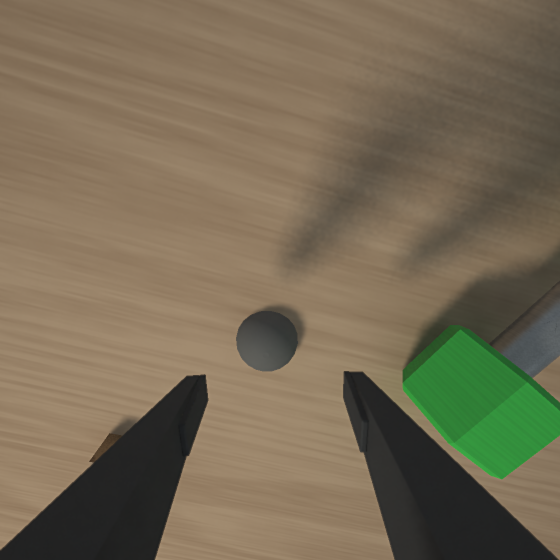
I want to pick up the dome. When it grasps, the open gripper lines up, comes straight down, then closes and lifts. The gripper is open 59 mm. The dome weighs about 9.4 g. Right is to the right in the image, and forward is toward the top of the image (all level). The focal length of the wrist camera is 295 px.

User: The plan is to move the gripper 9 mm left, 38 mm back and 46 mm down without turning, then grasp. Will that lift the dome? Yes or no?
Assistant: No

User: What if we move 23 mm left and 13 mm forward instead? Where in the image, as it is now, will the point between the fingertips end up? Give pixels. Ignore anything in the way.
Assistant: [221, 359]

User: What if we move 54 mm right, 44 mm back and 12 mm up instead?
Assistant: [399, 489]

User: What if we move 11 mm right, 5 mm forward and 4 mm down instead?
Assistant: [300, 369]

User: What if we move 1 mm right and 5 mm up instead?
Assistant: [278, 392]

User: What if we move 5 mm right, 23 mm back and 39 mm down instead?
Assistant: [284, 378]

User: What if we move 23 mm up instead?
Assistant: [274, 424]

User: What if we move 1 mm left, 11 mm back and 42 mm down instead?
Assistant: [274, 358]
